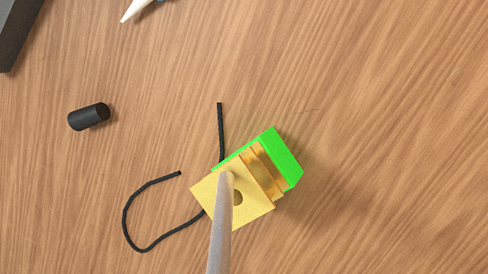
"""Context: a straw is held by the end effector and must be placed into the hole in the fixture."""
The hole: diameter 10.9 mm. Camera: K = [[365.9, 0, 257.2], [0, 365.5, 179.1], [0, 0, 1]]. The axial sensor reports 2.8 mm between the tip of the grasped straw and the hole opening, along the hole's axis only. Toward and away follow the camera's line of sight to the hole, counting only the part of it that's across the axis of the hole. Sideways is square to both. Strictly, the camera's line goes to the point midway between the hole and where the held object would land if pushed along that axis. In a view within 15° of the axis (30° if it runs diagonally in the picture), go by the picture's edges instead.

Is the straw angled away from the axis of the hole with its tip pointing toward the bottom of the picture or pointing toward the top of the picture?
Up
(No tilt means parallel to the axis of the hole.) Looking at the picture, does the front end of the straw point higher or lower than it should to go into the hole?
higher
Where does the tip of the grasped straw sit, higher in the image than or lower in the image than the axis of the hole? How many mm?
10 mm higher
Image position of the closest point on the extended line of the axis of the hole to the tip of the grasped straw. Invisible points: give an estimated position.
(231, 199)
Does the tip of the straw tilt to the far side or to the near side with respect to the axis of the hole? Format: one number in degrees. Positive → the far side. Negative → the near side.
9.6
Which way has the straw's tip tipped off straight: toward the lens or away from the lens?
Away from the lens, by 9.6°.
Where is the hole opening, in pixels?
(233, 197)
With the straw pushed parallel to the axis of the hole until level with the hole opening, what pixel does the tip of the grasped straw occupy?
(228, 176)
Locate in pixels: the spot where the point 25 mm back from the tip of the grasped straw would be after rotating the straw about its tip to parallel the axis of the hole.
(204, 196)
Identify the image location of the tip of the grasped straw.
(226, 178)
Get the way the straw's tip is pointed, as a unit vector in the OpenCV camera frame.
[-0.03, -0.50, 0.87]
